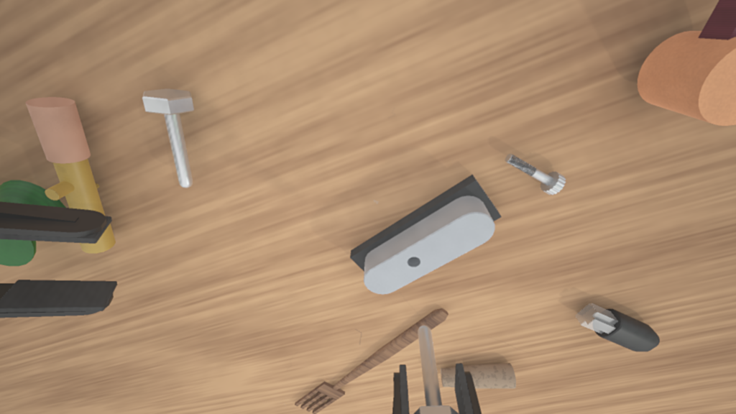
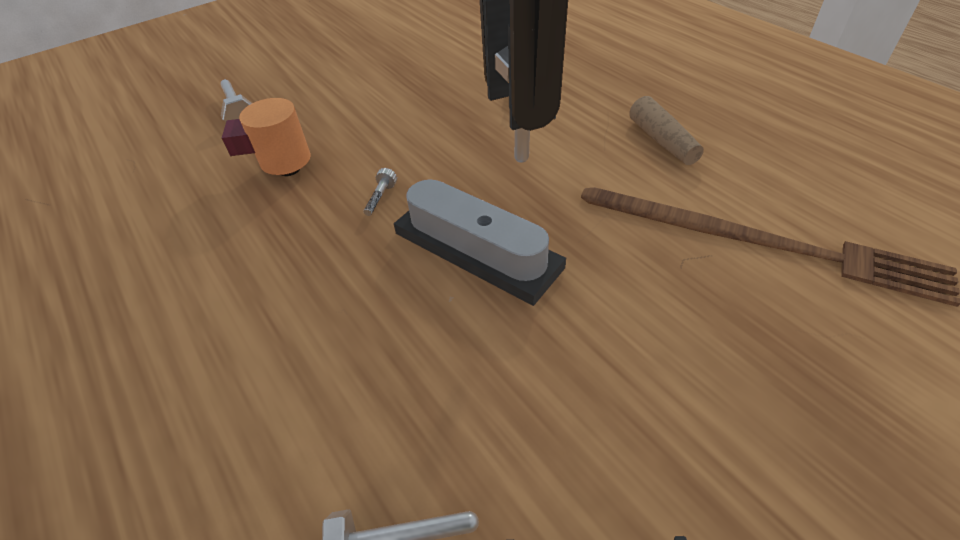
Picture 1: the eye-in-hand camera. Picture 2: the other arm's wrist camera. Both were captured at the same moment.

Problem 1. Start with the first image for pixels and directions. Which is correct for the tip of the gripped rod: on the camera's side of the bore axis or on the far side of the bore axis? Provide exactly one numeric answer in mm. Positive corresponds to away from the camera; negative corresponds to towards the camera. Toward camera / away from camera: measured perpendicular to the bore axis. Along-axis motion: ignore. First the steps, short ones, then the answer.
The first image: tip at [423, 326], bore at [413, 262]
The second image: tip at [521, 161], bore at [484, 220]
Let g be the gap along the axis, d the offset away from the first image's camera, and s the offset to the right in the first image
s ≈ 0.7 mm
In the first image it looks 26.6 mm out along the axis: 0.65 g + 0.76 d = 26.6
In the second image it looks 14.9 mm across the axis (right is positive): 0.93 d - 0.38 s = 14.9
Solving: g = 21.9 mm, d = 16.3 mm
=> +16.3
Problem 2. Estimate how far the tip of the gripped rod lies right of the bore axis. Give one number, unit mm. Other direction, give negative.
+0.7
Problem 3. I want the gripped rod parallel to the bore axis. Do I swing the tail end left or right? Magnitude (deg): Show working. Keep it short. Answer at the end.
Tip at [423, 326]
30 mm back along its center line: [433, 402]
If it were straight, that would be at [433, 401]
The difference has a component of 0.2 px left
At about 3.03 px/mm, that's 0.2 / 3.03 = 0.1 mm
Its tail end leans asin(0.1 / 30) = 0° that way
=> 0 degrees
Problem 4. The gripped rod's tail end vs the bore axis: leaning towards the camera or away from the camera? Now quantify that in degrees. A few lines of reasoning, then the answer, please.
If it were straight, the gripped rod would be seen about 51° from end-on
It's seen about 53° from end-on
Its tail end leans 53 - 51 = 2° away from the camera, so its tip points towards the camera
=> 2 degrees away
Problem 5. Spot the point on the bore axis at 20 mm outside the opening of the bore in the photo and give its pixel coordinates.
[418, 295]
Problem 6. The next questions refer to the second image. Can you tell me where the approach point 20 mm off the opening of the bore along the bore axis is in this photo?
[481, 179]
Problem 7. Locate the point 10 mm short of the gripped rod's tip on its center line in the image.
[522, 137]
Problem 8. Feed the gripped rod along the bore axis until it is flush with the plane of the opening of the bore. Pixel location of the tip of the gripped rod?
[521, 206]
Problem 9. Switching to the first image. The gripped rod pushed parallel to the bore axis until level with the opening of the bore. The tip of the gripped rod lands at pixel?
[418, 288]
